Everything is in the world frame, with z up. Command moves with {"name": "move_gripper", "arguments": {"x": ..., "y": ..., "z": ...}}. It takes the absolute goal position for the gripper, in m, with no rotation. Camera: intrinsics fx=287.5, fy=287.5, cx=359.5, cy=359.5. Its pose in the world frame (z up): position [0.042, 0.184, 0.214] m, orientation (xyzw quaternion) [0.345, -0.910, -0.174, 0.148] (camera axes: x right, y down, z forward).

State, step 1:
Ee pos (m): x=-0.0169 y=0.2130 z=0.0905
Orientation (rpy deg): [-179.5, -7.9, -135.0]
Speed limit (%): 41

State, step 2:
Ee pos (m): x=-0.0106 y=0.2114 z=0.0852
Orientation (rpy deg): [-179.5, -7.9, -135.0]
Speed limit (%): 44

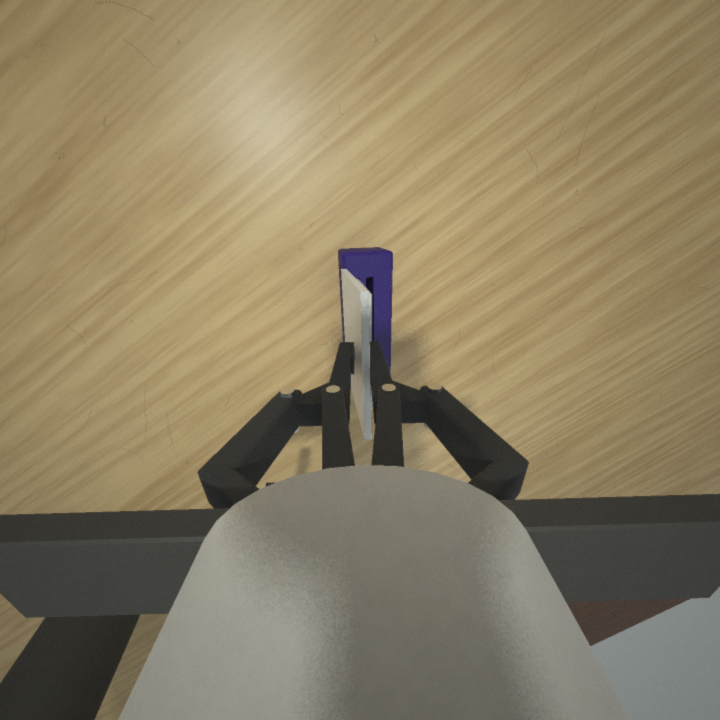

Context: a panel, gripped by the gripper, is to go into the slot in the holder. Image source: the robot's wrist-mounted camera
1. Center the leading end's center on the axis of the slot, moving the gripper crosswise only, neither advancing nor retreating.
{"name": "move_gripper", "arguments": {"x": -0.0273, "y": 0.2049, "z": 0.0852}}

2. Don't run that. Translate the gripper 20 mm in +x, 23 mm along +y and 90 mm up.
{"name": "move_gripper", "arguments": {"x": 0.0094, "y": 0.2344, "z": 0.1752}}

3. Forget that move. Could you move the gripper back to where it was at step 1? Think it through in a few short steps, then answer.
Now at x=-0.0106 y=0.2114 z=0.0852
Move by x=-0.0063 y=0.0016 z=0.0053
x: -0.0106 - 0.0063 = -0.0169
y: 0.2114 + 0.0016 = 0.2130
z: 0.0852 + 0.0053 = 0.0905
=> {"name": "move_gripper", "arguments": {"x": -0.0169, "y": 0.2130, "z": 0.0905}}
